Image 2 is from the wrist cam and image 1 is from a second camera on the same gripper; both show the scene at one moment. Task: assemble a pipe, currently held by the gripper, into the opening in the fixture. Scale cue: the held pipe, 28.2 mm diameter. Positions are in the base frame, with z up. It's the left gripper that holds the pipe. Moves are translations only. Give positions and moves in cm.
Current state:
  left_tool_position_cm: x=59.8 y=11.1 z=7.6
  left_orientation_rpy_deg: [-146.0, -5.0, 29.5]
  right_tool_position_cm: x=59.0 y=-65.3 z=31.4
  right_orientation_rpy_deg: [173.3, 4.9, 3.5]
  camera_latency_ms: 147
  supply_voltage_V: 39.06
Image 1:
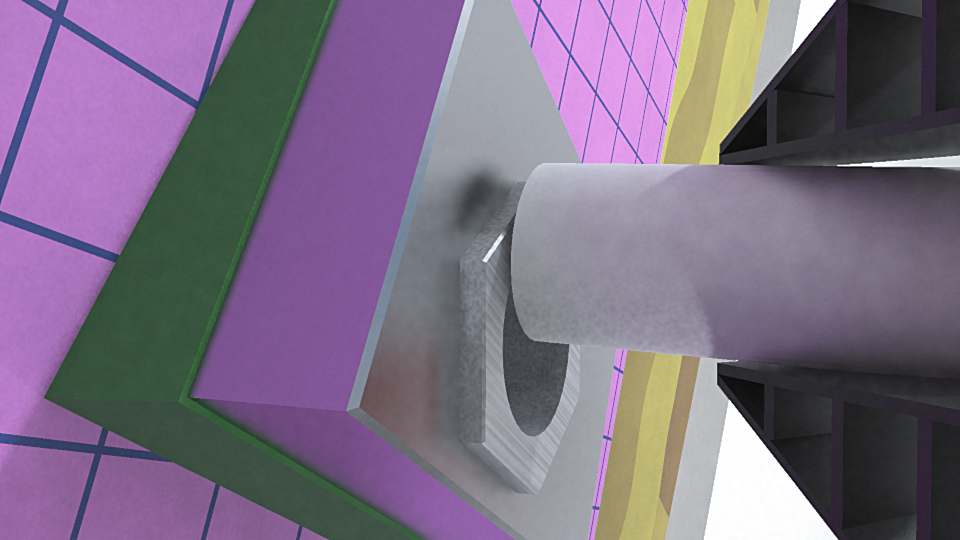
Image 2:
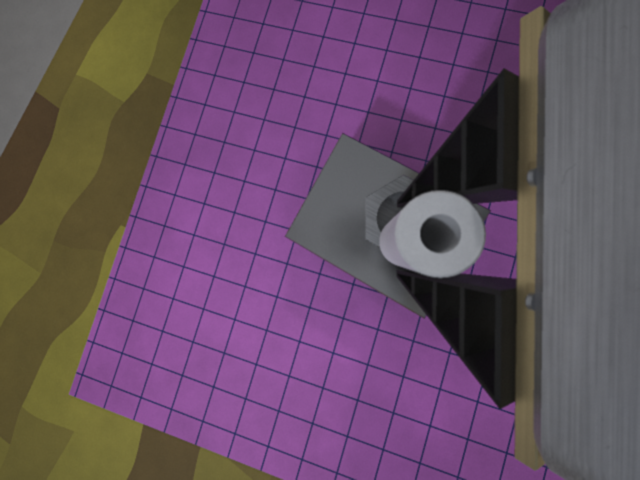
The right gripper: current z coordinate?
31.4 cm
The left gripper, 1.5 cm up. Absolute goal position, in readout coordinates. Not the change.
x=59.8 y=11.1 z=9.1
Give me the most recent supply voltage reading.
39.06 V
